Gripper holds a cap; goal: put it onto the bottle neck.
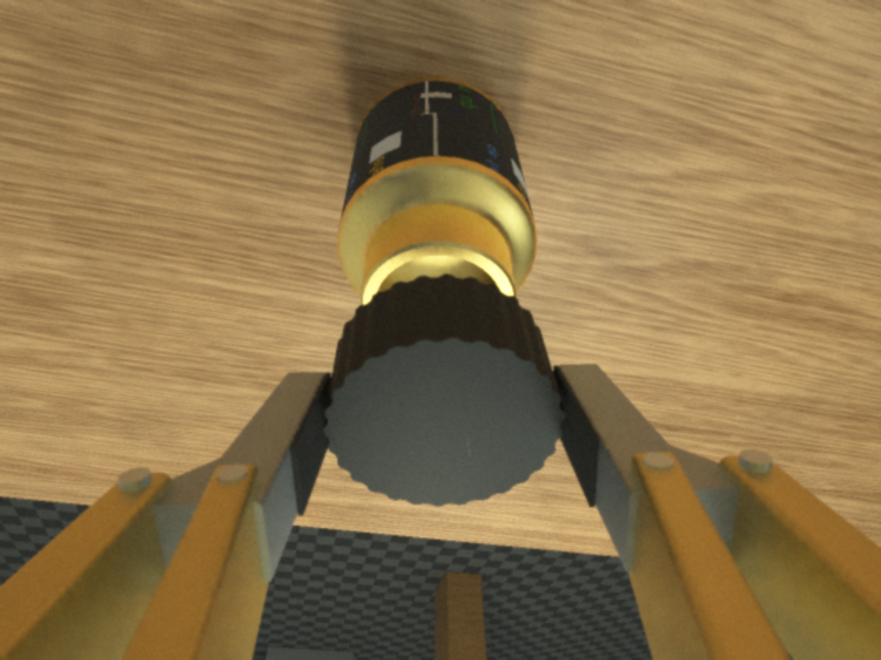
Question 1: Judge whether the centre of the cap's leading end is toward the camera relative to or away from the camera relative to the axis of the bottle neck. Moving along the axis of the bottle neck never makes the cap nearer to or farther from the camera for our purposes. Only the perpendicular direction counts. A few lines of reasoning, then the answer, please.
Leading end at [440, 362], bottle neck at [438, 307]
Gap along the axis ≈ 27.2 mm
Pushed straight on, it lands at [439, 294]
Its miss has a component of 12.6 px toward the camera
Scale that way ≈ 2.55 px/mm
Offset = 12.6 / 2.55 = 4.9 mm
=> Toward
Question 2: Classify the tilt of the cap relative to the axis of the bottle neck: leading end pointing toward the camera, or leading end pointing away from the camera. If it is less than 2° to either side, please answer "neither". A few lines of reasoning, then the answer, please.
Leading end at [440, 362]
20 mm back along its center line: [443, 418]
If it were straight, that would be at [442, 425]
The difference has a component of 6.5 px toward the camera
At about 2.62 px/mm, that's 6.5 / 2.62 = 2.5 mm
Its rear end leans asin(2.5 / 20) = 7° that way, so its leading end points away from the camera
=> Away
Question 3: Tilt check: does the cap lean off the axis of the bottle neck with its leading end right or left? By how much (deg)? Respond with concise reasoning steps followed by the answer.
Leading end at [440, 362]
20 mm back along its center line: [443, 418]
If it were straight, that would be at [442, 425]
The difference has a component of 1.9 px right
At about 4.31 px/mm, that's 1.9 / 4.31 = 0.4 mm
Its rear end leans asin(0.4 / 20) = 1° that way, so its leading end points left
=> Left, 1°
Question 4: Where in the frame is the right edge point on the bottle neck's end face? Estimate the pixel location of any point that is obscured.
[513, 305]
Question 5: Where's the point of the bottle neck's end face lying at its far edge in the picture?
[439, 358]
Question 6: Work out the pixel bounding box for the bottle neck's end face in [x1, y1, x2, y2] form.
[363, 246, 513, 358]
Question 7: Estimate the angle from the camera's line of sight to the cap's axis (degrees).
40°
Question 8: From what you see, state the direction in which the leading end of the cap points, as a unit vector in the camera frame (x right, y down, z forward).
[-0.04, -0.60, 0.80]
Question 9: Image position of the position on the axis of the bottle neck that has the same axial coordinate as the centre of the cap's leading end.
[440, 375]
